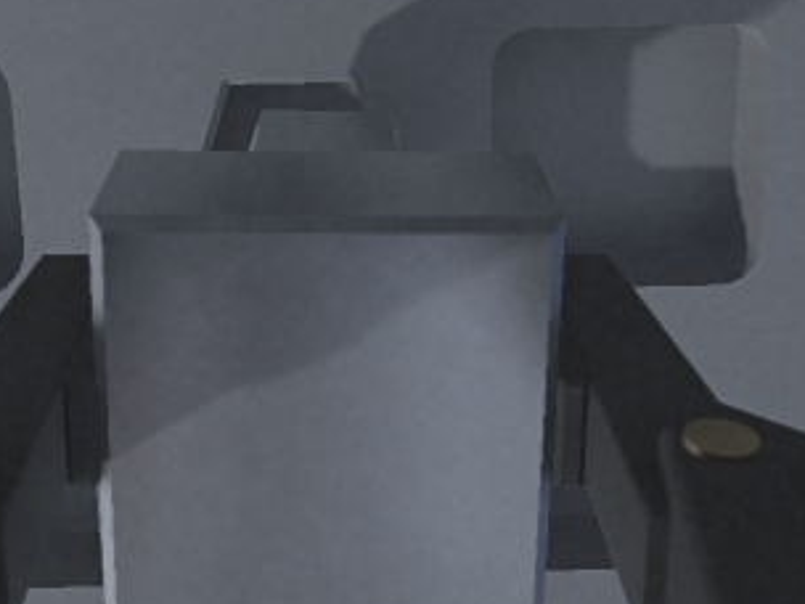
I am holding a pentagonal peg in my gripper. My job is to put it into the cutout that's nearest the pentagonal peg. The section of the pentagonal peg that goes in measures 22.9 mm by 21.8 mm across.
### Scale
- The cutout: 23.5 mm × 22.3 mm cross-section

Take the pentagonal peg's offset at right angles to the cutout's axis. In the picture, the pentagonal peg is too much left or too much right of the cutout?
Too much right
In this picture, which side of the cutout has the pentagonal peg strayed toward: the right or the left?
It has strayed toward the right.
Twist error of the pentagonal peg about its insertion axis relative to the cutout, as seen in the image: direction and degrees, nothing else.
clockwise 1.7°
